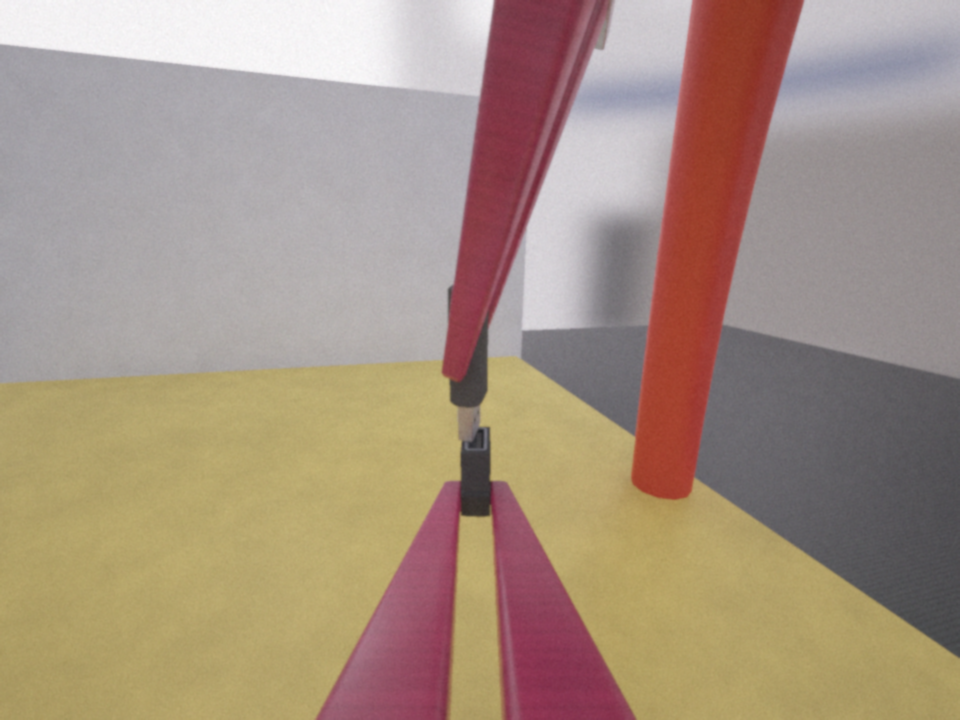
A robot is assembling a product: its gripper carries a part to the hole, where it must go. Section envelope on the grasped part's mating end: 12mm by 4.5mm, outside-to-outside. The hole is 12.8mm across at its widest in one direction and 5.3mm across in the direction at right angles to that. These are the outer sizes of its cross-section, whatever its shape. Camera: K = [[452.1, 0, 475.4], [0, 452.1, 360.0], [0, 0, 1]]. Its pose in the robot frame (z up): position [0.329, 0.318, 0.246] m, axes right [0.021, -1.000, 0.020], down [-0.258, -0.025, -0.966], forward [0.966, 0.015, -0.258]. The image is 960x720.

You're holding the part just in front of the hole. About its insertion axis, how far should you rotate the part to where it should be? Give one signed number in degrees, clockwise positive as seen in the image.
-11°
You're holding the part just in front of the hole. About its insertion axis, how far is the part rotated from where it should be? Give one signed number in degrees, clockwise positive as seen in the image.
+11°
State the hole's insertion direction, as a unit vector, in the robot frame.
[0.08, -0.02, -1.00]
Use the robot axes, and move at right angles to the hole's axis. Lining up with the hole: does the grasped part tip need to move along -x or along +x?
-x
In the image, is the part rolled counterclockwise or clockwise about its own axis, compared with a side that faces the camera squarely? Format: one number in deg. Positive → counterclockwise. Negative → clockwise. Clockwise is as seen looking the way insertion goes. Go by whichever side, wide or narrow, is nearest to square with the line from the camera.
-13
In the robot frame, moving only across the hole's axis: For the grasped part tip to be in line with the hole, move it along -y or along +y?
-y
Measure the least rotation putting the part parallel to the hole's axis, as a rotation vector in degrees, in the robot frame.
[0, 1, 0]
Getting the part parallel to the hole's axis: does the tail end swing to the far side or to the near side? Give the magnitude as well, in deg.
1 deg to the far side
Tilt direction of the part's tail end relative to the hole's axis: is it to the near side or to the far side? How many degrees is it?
1 deg to the near side
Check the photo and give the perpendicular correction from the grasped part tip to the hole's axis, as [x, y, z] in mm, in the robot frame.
[-3.6, -2.1, -0.2]
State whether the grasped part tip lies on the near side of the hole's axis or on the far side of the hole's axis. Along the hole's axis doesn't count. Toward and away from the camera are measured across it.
Far side
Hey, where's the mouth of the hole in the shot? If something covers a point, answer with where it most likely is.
[476, 438]
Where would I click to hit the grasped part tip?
[469, 431]
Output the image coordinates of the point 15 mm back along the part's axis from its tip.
[469, 387]
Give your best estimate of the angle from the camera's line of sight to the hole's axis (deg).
61
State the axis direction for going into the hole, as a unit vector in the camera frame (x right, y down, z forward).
[0.00, 0.94, 0.33]
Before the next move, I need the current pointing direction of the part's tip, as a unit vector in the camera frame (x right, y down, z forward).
[0.00, 0.94, 0.35]
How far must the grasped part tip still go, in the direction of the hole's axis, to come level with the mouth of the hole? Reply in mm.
0 mm
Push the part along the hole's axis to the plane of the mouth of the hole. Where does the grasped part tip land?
[469, 432]
